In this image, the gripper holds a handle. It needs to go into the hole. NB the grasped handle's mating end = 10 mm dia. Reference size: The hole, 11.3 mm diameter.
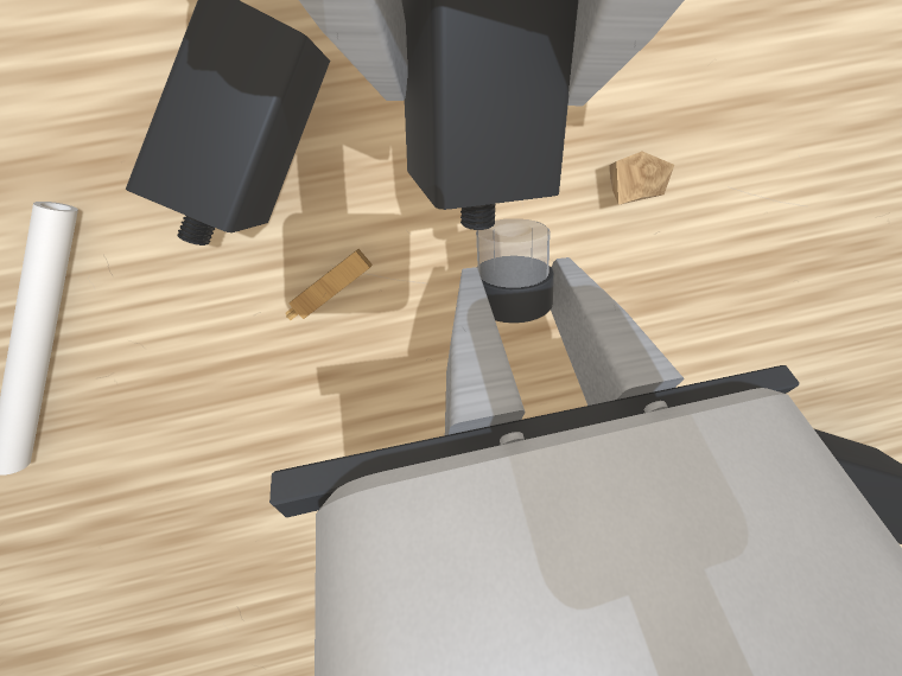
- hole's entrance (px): (512, 229)
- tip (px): (477, 223)
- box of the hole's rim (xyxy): [493, 223, 532, 236]
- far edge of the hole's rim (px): (511, 223)
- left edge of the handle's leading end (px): (460, 222)
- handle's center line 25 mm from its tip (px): (479, 133)
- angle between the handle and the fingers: 44.3°
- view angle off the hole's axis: 70.3°
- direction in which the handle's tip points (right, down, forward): [-0.02, 0.88, 0.48]
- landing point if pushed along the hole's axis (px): (478, 232)
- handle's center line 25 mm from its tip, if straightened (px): (473, 131)
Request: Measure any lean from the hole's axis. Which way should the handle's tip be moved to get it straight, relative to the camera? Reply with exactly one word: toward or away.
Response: toward
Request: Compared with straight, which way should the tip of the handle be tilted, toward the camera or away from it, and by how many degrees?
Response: Toward the camera, 5.4°
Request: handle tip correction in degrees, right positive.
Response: 3.8
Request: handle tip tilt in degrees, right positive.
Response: -3.8
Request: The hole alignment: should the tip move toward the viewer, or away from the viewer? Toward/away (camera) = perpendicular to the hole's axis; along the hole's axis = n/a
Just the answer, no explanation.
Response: away
